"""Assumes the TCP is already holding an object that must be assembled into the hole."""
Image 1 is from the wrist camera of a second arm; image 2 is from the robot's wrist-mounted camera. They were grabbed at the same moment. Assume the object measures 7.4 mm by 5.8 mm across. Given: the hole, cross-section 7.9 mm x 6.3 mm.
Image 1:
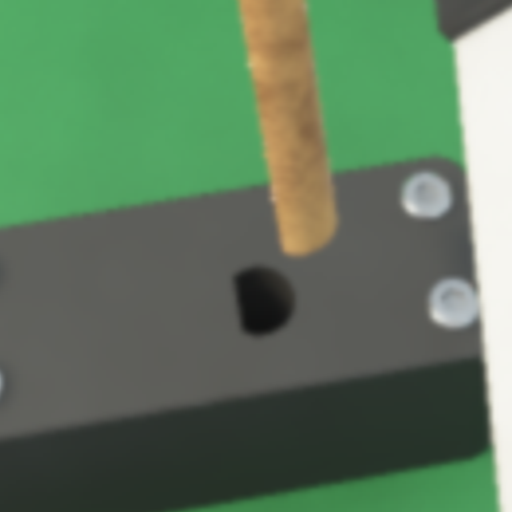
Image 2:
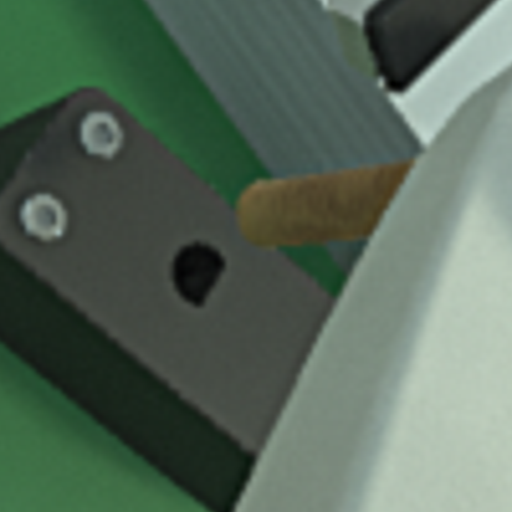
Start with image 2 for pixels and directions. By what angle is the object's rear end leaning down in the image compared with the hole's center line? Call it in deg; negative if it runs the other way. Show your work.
Tip at (264, 215)
20 mm back along its center line: (370, 202)
If it were straight, that would be at (367, 184)
The difference has a component of 17.8 px down in the image
At about 9.77 px/mm, that's 17.8 / 9.77 = 1.8 mm
Its rear end leans asin(1.8 / 20) = 5° that way, so its tip points up in the image
So: 5
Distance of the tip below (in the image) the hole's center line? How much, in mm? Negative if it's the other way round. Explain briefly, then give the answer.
Tip at (264, 215), hole at (200, 274)
Gap along the axis ≈ 18.9 mm
Pushed straight in, it lands at (181, 239)
Its miss has a component of 38.1 px up in the image
Scale that way ≈ 8.36 px/mm
Offset = 38.1 / 8.36 = 4.6 mm
So: -4.6
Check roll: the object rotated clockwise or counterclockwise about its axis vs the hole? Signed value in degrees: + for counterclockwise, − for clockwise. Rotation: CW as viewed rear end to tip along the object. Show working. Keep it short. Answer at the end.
Across its tip, its midline runs from (247, 198) to (281, 231)
Matched to the hole, that would run from (247, 198) to (281, 231)
So it's rolled about 0°
So: 0
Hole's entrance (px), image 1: (258, 300)
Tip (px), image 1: (299, 220)
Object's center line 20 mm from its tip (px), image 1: (280, 104)
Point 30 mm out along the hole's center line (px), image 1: (250, 153)
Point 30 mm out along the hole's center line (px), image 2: (339, 237)
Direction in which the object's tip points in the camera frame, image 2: [-0.68, 0.12, 0.72]
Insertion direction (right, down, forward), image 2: [-0.67, 0.21, 0.72]
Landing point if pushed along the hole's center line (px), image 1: (301, 310)
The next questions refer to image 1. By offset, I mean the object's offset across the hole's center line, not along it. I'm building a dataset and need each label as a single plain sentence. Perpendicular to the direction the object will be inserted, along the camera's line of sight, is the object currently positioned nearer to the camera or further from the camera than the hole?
It is positioned nearer to the camera.
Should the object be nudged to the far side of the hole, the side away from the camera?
Yes
